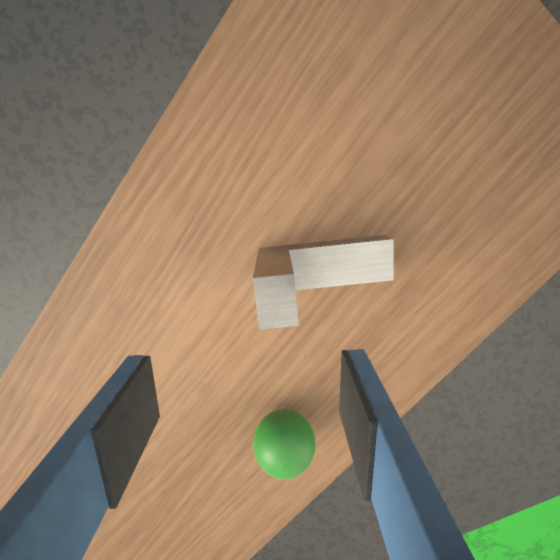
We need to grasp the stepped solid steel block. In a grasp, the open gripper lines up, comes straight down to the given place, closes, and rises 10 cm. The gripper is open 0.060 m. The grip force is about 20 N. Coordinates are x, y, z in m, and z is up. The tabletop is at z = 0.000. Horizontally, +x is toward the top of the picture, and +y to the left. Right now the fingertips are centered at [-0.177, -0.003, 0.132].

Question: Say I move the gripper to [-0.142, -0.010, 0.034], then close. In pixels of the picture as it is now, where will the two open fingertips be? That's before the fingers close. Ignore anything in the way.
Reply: [220, 230] and [323, 228]

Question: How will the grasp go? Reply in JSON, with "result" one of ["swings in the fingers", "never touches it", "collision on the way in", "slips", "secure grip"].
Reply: {"result": "never touches it"}
